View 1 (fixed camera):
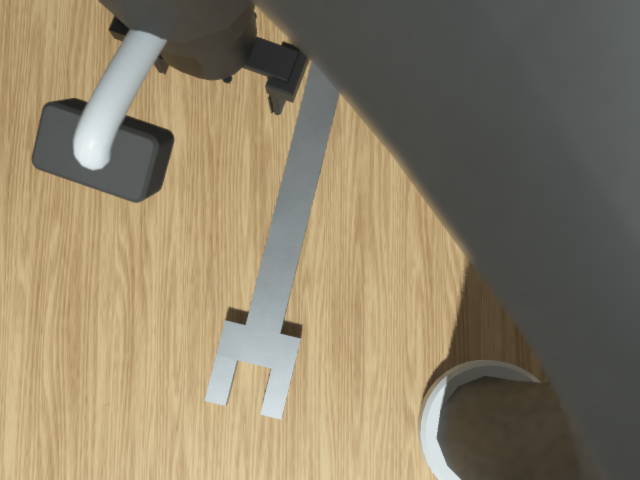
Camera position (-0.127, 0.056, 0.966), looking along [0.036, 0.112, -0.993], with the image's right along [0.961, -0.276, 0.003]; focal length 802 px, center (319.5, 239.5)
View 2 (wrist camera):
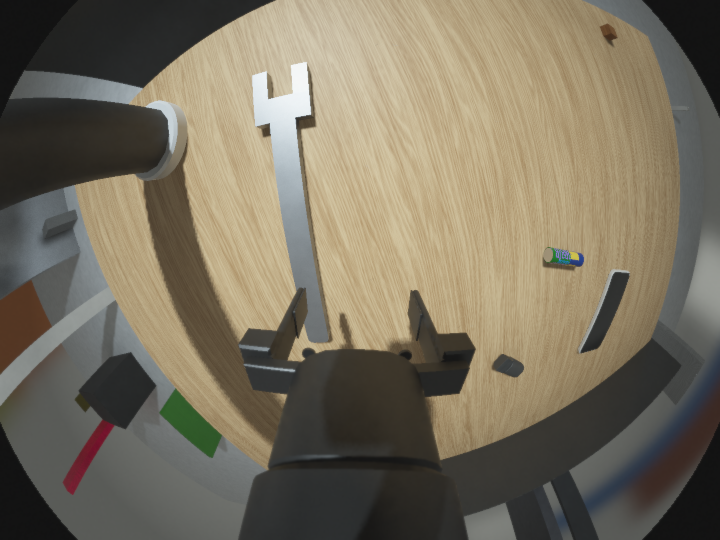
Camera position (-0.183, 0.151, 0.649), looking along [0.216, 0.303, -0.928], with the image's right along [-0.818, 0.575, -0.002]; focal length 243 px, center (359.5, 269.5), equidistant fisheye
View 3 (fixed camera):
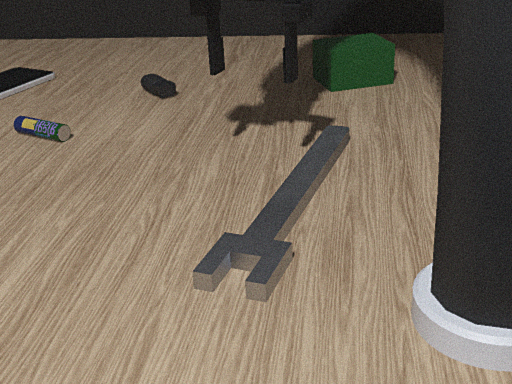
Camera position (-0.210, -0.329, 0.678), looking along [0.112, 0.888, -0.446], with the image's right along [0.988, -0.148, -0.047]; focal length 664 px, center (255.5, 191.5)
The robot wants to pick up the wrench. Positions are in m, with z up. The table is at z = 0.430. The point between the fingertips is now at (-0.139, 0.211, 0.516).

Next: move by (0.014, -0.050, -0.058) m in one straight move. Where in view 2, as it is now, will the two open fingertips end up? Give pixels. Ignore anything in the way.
(272, 230) and (348, 230)

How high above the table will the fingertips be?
0.028 m

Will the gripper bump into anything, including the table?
No
